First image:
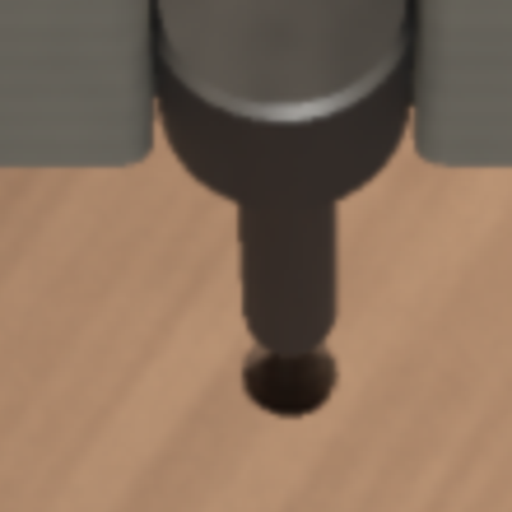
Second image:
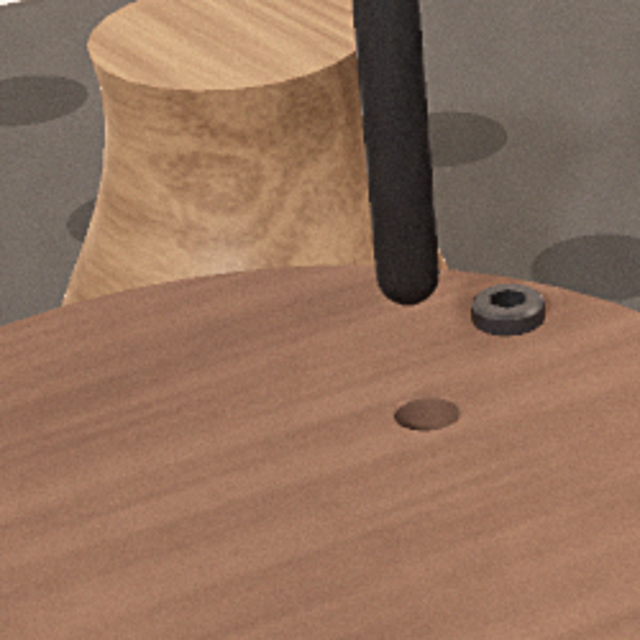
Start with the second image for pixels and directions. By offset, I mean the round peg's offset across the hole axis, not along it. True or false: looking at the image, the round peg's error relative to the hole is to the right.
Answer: False

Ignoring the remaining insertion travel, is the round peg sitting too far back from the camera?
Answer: No.

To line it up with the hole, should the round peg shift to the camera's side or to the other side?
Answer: the other side
